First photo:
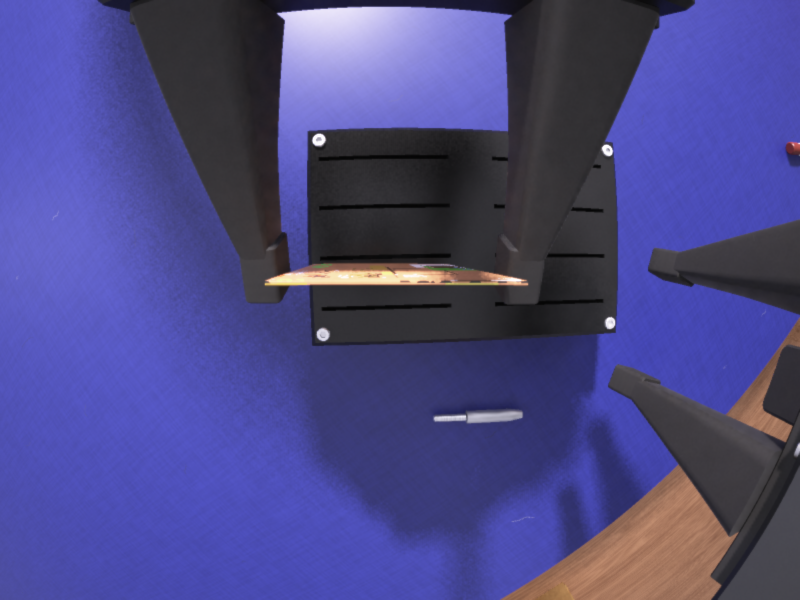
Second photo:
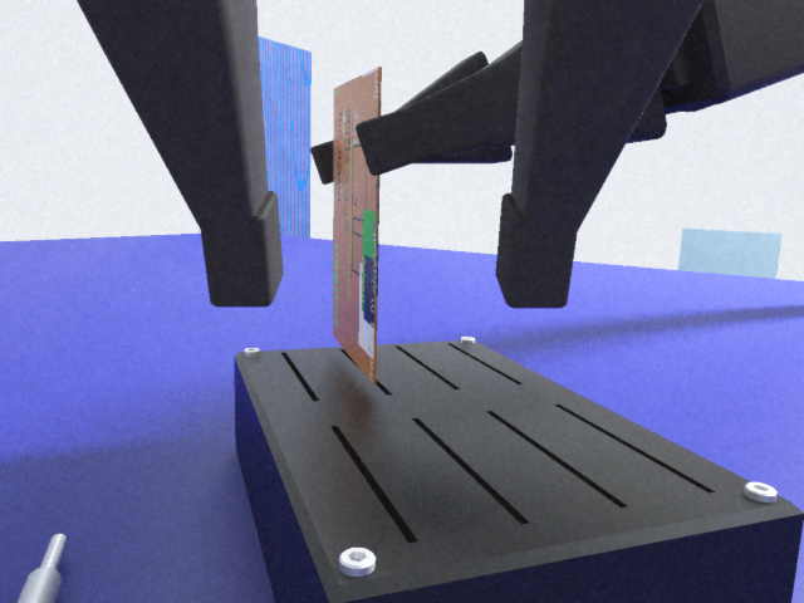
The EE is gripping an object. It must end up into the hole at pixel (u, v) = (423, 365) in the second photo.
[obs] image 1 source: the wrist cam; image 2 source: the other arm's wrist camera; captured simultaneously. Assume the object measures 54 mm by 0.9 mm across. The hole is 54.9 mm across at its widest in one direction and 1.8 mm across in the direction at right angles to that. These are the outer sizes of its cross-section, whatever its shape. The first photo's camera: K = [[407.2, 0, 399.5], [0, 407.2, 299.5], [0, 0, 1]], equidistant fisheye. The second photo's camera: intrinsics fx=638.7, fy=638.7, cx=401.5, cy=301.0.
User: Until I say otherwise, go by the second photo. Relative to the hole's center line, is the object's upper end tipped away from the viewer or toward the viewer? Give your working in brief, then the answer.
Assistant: If it were straight, the object would be seen about 75° from end-on
It's seen about 73° from end-on
Its upper end leans 75 - 73 = 2° toward the viewer, so its tip points away from the viewer
Answer: toward

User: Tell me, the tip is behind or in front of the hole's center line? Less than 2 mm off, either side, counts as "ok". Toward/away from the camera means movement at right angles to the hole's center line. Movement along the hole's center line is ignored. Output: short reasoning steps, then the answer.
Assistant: Tip at (351, 357), hole at (423, 365)
Gap along the axis ≈ 3.5 mm
Pushed straight in, it lands at (351, 368)
Its miss has a component of 5.0 px toward the viewer
Scale that way ≈ 0.82 px/mm
Offset = 5.0 / 0.82 = 6.1 mm
Answer: in front

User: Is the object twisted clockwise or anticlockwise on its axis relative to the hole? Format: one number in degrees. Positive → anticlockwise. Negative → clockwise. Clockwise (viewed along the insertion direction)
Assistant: -2
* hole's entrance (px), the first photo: (384, 206)
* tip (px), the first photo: (381, 264)
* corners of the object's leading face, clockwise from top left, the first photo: (318, 263), (443, 263), (443, 266), (318, 265)
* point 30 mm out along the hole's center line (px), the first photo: (385, 195)
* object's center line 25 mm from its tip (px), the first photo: (384, 267)
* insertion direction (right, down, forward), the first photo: [-0.05, -0.11, 0.99]
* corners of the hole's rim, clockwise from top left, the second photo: (394, 346), (399, 346), (460, 388), (454, 389)
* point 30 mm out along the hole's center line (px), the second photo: (427, 276)
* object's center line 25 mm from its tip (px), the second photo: (352, 281)
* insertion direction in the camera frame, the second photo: [-0.03, 0.99, 0.17]
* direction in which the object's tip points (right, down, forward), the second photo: [-0.03, 0.98, 0.21]
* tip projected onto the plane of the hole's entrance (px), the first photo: (381, 264)

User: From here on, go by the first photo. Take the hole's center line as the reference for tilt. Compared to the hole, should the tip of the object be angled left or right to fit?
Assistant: Right.

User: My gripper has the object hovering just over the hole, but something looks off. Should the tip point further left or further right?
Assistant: Further right.
